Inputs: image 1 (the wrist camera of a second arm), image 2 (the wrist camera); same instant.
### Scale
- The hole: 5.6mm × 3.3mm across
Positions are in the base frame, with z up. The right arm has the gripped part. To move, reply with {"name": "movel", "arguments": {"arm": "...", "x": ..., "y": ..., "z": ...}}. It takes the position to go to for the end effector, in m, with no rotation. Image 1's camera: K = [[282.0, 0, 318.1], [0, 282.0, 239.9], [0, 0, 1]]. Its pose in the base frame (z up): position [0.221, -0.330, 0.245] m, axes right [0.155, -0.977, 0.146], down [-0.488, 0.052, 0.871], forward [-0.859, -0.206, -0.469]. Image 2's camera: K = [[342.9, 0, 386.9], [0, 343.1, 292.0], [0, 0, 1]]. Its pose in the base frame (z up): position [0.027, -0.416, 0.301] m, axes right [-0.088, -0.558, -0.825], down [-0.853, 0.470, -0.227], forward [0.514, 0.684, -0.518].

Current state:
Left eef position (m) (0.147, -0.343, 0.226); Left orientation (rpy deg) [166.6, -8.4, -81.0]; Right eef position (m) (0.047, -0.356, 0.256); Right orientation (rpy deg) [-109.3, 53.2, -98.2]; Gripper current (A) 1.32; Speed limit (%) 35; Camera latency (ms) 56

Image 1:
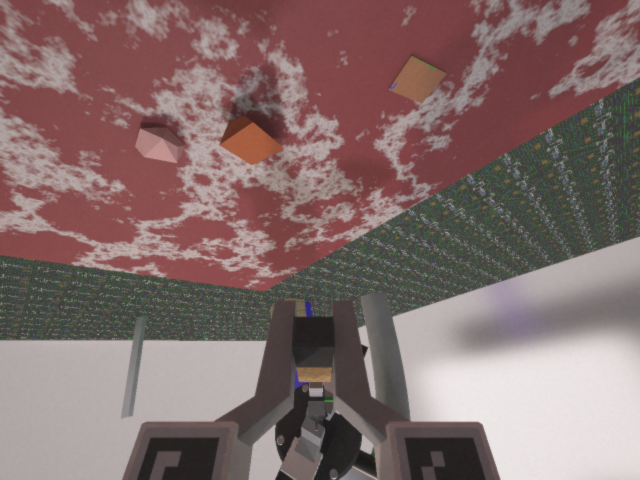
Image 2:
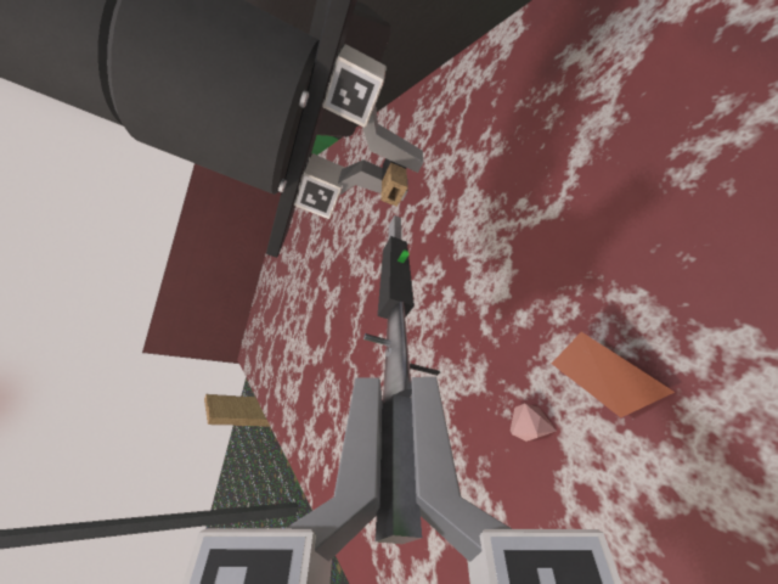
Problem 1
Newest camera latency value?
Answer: 56 ms
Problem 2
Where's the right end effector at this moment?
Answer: (0.047, -0.356, 0.256)
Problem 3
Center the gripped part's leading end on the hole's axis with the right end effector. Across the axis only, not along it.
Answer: {"name": "movel", "arguments": {"arm": "right", "x": 0.047, "y": -0.356, "z": 0.256}}
